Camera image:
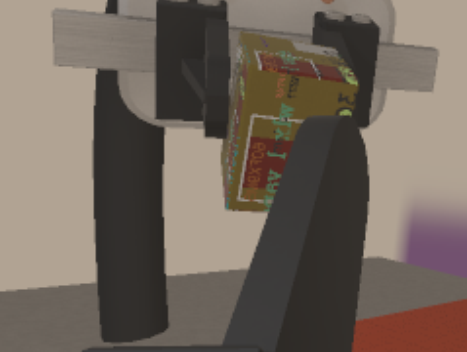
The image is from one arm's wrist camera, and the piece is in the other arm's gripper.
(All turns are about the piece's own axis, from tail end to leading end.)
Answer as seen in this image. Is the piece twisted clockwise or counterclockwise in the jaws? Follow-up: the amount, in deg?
5° clockwise
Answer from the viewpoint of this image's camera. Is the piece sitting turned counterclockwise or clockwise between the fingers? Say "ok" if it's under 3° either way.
clockwise
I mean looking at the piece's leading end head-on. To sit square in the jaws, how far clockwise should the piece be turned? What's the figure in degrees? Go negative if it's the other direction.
-5
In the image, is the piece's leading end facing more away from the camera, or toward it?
toward
